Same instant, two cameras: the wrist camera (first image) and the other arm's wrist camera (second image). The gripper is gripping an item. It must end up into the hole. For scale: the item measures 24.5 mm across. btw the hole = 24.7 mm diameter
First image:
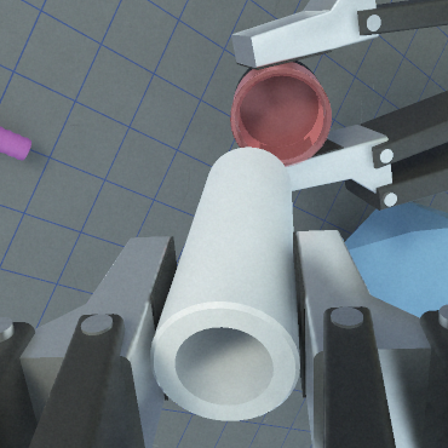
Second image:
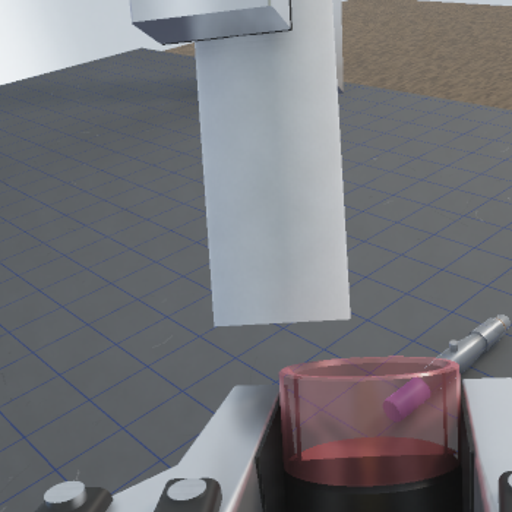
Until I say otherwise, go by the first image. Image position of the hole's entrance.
[280, 119]
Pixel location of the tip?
[248, 187]
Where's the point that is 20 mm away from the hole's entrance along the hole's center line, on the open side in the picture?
[283, 138]
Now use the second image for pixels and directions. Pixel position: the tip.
[283, 322]
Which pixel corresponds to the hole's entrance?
[369, 365]
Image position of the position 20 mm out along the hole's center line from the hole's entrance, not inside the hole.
[364, 241]
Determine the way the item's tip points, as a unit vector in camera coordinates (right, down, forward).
[0.05, 1.00, 0.06]
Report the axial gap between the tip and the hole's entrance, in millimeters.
6.9 mm
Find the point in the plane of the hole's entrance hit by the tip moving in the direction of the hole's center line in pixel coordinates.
[285, 360]
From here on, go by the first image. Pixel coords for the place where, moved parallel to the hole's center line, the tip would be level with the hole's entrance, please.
[249, 179]
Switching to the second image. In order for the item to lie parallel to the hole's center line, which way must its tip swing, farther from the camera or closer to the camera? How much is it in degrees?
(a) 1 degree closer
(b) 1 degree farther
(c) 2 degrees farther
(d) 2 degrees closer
c
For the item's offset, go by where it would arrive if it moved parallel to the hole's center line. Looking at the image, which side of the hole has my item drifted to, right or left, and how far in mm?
Left, 14.3 mm
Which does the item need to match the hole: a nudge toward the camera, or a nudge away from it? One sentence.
It needs a nudge toward the camera.
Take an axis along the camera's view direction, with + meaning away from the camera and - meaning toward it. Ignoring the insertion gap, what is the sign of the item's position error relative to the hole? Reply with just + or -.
+
